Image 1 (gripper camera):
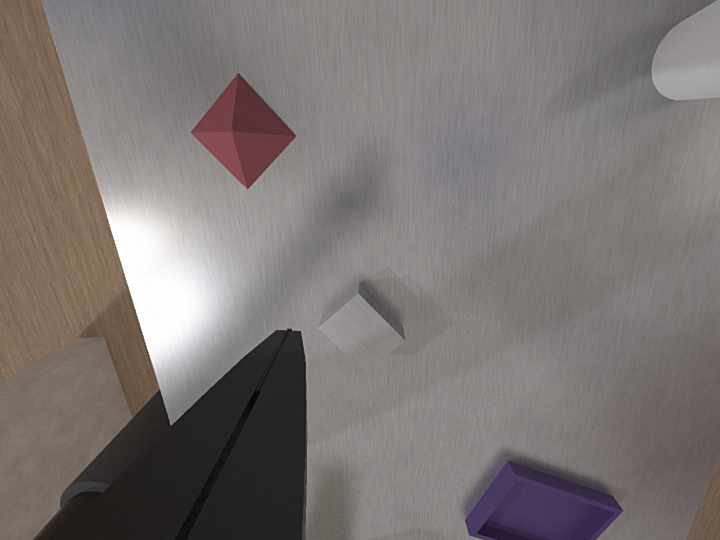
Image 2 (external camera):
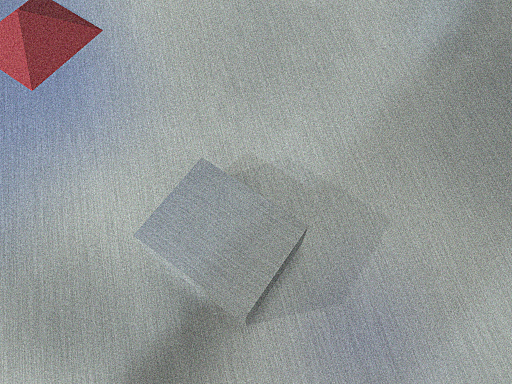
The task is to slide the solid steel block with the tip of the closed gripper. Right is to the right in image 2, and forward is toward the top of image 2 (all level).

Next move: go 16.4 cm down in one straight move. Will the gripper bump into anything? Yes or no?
Yes
